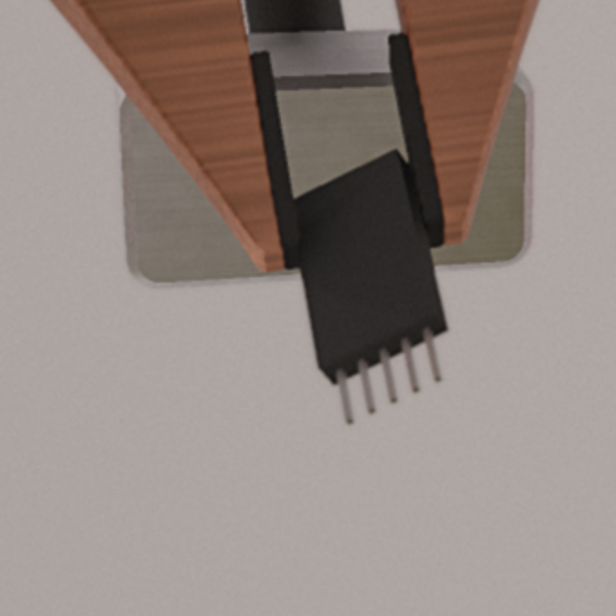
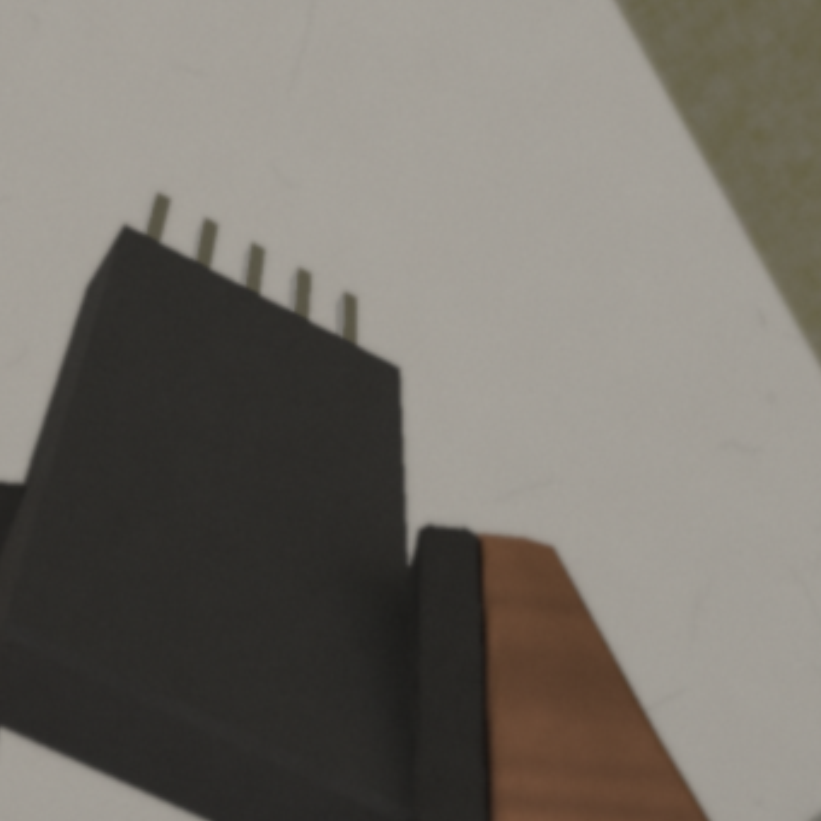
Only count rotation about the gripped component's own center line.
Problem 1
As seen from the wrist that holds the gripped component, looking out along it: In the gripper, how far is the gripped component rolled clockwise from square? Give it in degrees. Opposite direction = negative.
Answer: 24

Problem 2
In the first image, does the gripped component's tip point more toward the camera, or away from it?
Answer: Toward
